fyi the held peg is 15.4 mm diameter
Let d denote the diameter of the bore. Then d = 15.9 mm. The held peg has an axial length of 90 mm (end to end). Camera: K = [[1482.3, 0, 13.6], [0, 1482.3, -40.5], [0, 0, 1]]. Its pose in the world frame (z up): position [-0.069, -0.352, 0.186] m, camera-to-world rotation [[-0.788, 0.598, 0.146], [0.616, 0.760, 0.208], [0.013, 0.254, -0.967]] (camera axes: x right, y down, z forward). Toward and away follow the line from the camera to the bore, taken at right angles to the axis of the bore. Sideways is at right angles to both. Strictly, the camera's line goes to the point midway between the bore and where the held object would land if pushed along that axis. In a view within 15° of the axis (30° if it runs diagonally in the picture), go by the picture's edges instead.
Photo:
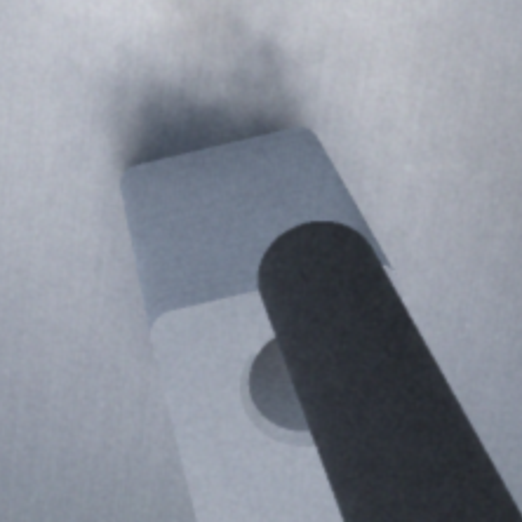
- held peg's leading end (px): [318, 276]
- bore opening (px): [309, 385]
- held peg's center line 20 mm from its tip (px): [356, 358]
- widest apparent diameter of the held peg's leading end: 123 px
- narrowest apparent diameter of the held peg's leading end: 110 px
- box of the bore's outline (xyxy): [250, 332, 368, 437]
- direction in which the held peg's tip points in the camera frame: [-0.01, -0.25, 0.97]
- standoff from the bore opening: 9 mm
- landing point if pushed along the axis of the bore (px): [304, 246]
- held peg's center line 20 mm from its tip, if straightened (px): [356, 358]
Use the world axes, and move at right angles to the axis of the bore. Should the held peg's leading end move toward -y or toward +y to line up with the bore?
+y
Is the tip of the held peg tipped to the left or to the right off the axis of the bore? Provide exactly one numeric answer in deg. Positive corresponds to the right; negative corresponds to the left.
0
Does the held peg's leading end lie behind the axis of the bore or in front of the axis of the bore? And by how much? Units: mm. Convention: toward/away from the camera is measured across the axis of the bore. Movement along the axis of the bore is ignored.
in front, 19 mm
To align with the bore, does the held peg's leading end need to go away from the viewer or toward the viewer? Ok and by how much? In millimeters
away, 19 mm
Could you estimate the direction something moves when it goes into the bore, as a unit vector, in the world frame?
[0.00, 0.00, -1.00]
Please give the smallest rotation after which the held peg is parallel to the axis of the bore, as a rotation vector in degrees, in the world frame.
[0, 0, 0]
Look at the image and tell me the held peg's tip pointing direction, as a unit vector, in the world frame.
[0.00, 0.00, -1.00]
